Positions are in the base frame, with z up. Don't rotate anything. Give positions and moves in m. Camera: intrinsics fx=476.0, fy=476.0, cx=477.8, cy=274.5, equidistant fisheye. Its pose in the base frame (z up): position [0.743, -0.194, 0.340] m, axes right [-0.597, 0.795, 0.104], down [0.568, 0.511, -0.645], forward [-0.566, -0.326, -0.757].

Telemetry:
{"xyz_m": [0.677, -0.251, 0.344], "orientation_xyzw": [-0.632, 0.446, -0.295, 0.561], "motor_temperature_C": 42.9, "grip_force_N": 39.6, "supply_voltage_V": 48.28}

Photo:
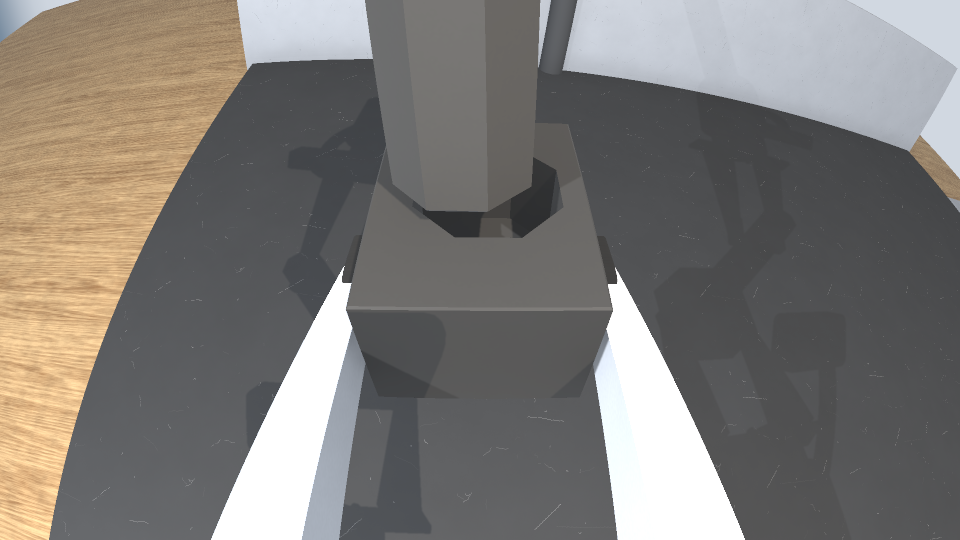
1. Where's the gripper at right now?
[0.677, -0.251, 0.344]
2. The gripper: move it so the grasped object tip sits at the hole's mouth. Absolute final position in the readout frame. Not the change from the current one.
[0.675, -0.245, 0.342]
